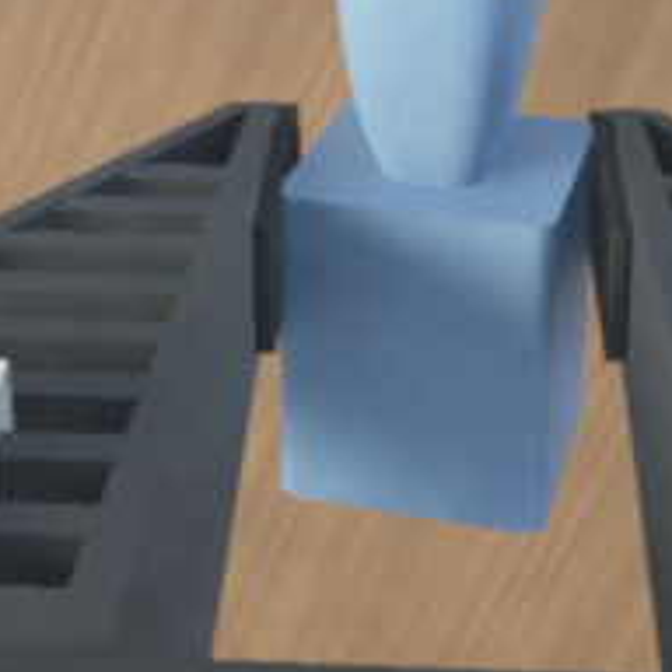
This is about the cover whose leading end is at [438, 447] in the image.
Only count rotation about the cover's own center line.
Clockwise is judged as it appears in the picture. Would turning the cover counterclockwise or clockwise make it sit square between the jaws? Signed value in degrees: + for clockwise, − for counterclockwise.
-13

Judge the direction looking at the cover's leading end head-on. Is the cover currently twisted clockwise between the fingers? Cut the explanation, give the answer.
no

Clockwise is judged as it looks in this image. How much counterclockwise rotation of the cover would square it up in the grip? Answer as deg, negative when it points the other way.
13

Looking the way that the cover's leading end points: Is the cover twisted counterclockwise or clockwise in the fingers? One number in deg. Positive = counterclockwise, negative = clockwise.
-13
